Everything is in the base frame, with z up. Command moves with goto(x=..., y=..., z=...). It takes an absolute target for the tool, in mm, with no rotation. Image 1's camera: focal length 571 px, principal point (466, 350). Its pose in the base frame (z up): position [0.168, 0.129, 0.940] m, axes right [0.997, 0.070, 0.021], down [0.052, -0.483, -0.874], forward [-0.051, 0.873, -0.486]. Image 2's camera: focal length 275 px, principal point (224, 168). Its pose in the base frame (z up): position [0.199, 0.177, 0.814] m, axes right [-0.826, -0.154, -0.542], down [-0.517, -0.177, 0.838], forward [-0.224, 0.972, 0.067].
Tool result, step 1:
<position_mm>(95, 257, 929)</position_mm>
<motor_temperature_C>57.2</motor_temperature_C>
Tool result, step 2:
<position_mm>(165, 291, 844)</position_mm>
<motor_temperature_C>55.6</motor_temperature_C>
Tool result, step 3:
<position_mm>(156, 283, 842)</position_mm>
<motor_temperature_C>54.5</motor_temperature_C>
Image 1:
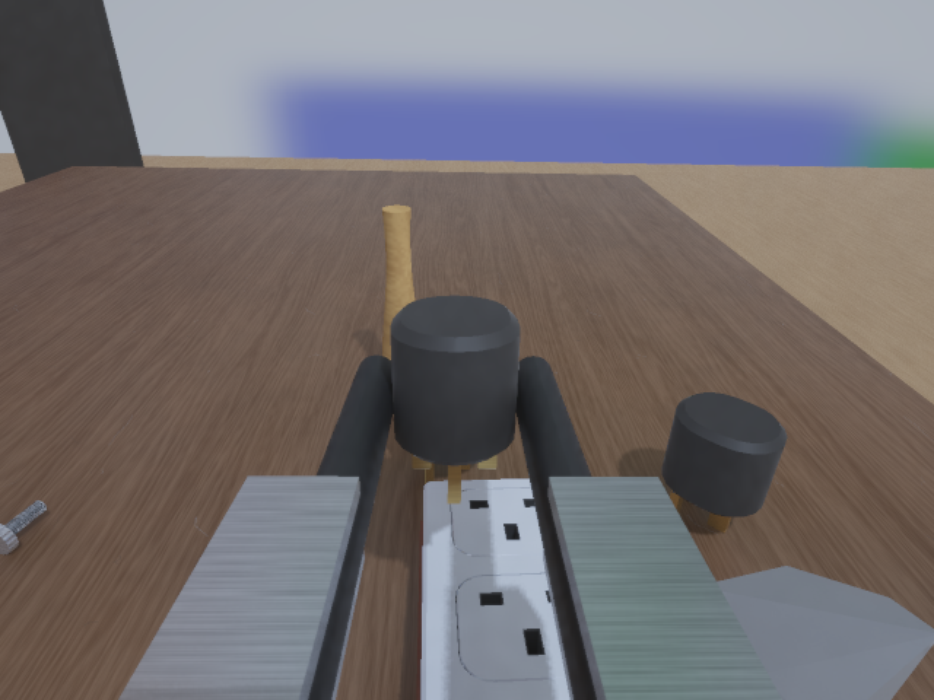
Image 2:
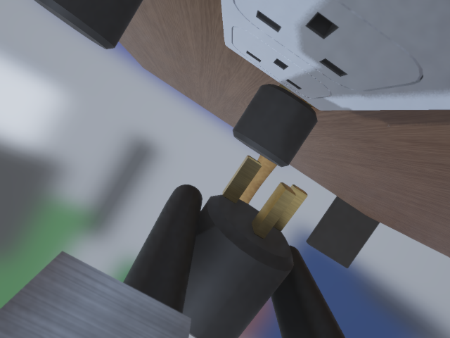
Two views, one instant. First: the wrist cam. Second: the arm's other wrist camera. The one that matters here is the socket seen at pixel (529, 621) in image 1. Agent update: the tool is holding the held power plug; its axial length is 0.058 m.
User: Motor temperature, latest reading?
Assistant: 54.5 C
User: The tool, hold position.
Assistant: goto(x=156, y=283, z=842)
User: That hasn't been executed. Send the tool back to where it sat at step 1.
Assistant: goto(x=95, y=257, z=929)
